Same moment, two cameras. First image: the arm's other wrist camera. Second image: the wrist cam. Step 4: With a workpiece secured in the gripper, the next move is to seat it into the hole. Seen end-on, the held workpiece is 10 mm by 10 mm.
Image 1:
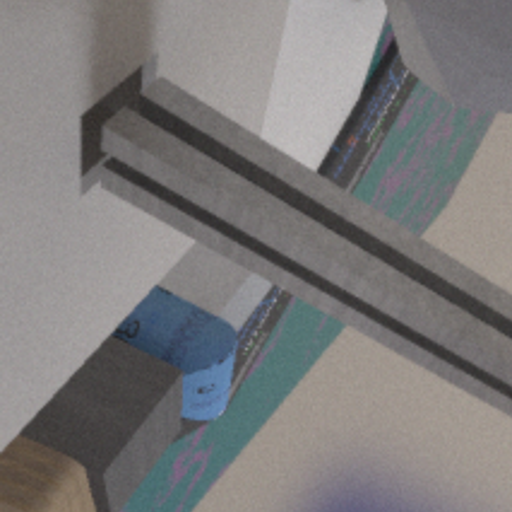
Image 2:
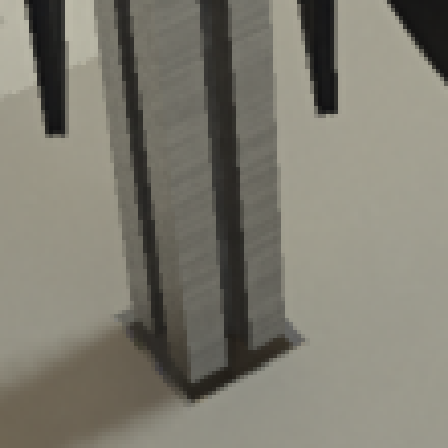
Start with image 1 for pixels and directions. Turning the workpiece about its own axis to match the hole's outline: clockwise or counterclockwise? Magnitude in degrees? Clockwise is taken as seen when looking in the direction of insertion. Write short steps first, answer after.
Across its tip, its midline runs from (101, 157) to (158, 107)
Matched to the hole, that would run from (101, 157) to (158, 107)
So it's rolled about 0°
Answer: 0°

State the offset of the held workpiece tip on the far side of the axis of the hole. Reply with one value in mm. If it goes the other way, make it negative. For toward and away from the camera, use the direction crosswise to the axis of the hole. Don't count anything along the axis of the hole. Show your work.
Image 1: tip at (130, 131), hole at (119, 125)
Image 2: tip at (208, 322), hole at (209, 330)
Let g be the gap along the axis, d the offset away from image 1's camera, and s the offset downward in image 1
s ≈ 0.0 mm
In image 1 it looks 1.1 mm out along the axis: 0.95 g + 0.32 d = 1.1
In image 2 it looks 0.7 mm out along the axis: 0.62 g + 0.72 d - 0.31 s = 0.7
Solving: g = 1.2 mm, d = 0.0 mm
Answer: 0.0

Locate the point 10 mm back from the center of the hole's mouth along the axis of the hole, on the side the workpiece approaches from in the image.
(214, 181)

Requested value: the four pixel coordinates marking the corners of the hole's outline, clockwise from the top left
(86, 117), (152, 62), (147, 131), (86, 186)

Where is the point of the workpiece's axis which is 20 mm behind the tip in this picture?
(311, 239)

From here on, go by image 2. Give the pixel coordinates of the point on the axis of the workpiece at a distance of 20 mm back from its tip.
(195, 174)

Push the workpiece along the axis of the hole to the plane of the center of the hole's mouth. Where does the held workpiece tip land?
(209, 330)

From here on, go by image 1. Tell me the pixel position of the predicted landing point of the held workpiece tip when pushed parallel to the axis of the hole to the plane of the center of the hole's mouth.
(119, 125)
